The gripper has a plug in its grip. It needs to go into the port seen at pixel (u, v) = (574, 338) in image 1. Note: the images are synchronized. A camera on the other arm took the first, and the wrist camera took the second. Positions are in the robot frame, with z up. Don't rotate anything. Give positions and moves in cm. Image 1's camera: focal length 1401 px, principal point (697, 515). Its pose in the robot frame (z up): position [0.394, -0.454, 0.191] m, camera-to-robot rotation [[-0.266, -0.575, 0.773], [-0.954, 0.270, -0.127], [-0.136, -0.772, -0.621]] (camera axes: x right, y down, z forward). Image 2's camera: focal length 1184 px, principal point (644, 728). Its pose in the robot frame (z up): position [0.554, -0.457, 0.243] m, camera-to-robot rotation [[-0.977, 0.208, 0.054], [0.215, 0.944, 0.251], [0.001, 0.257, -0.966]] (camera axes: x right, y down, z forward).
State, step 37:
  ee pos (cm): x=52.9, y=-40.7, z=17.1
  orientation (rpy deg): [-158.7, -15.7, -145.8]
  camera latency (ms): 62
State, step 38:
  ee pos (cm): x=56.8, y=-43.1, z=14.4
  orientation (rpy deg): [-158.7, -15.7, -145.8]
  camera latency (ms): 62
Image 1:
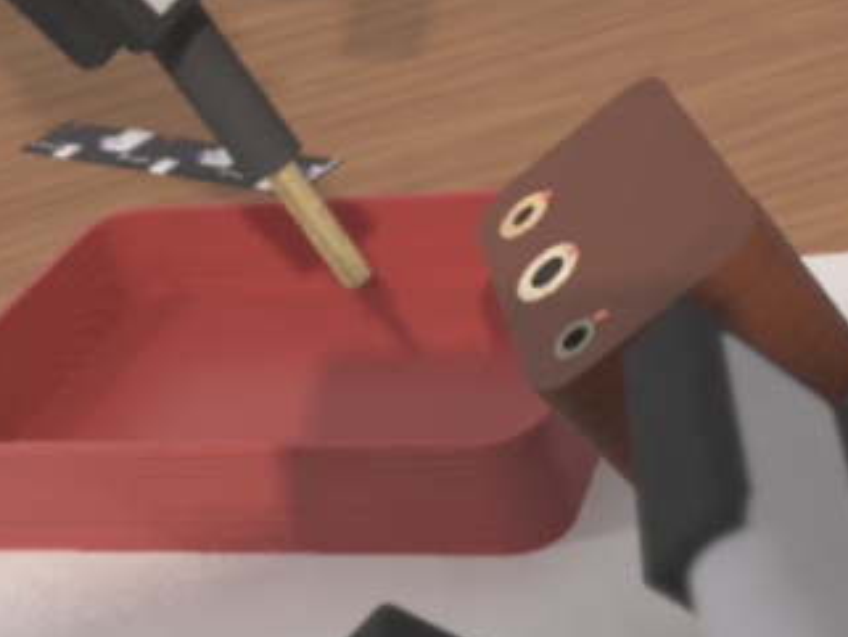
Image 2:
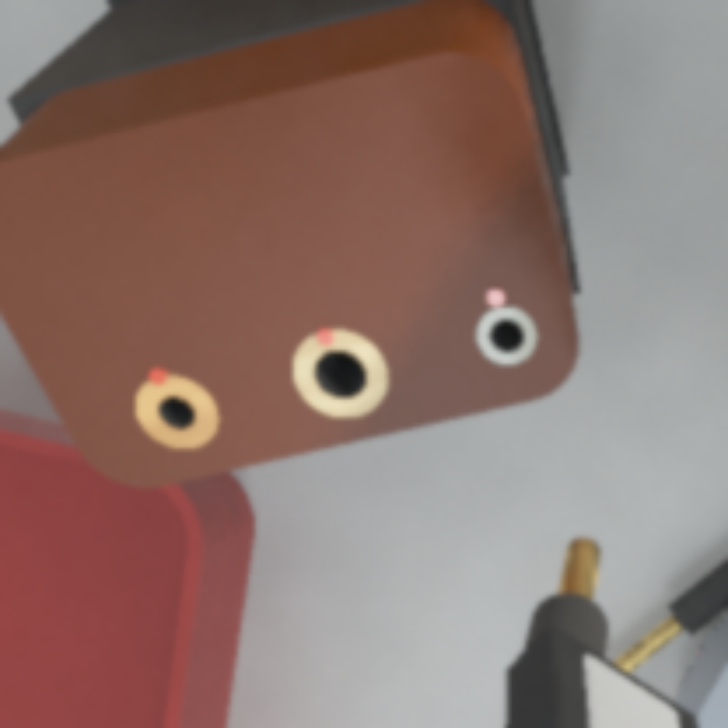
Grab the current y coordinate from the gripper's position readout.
-43.1
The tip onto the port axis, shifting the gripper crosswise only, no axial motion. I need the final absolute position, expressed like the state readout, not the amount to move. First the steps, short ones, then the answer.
Now at x=56.8, y=-43.1, z=14.4
Move by x=0.5, y=-1.3, z=0.7
x: 56.8 + 0.5 = 57.3
y: -43.1 - 1.3 = -44.4
z: 14.4 + 0.7 = 15.1
=> x=57.3, y=-44.4, z=15.1
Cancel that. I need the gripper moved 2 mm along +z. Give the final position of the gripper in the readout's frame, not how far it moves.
x=56.8, y=-43.1, z=14.6
